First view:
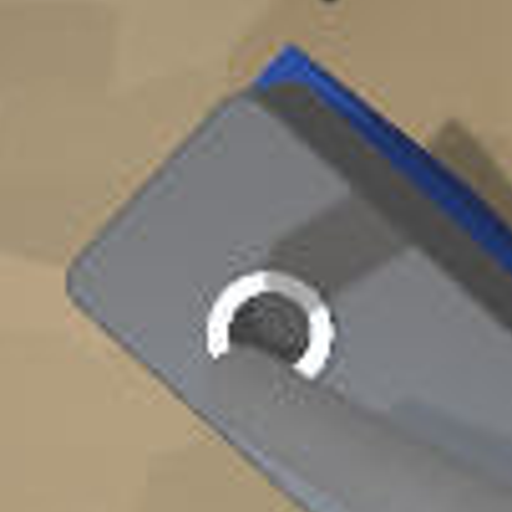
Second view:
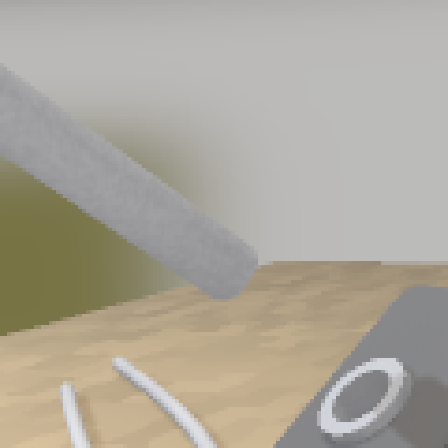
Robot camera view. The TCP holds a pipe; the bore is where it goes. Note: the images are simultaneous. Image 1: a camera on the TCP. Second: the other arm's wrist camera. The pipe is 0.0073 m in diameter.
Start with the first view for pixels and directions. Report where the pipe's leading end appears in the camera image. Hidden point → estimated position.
(242, 386)
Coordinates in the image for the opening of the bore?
(269, 333)
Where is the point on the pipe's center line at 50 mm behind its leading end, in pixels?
(401, 484)
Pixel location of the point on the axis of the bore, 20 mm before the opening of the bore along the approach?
(247, 359)
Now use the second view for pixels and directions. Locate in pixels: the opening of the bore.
(360, 395)
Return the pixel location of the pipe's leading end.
(231, 272)
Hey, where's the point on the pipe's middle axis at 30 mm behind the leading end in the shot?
(46, 141)
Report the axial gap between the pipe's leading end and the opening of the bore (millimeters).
22.7 mm
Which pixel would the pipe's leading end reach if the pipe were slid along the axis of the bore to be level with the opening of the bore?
(346, 401)
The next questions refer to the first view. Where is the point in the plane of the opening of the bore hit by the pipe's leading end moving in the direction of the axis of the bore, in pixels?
(268, 354)
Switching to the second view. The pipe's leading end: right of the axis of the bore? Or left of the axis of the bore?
Left
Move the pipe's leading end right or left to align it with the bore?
Right
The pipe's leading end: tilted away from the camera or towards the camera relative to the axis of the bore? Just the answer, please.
Away
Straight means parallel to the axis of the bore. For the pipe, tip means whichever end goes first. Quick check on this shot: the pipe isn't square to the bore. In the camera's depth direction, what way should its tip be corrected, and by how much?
Toward the camera, 17°
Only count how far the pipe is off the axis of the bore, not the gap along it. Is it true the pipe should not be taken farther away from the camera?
Yes
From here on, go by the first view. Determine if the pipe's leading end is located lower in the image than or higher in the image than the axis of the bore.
Lower
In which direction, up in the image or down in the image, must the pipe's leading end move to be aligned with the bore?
Up
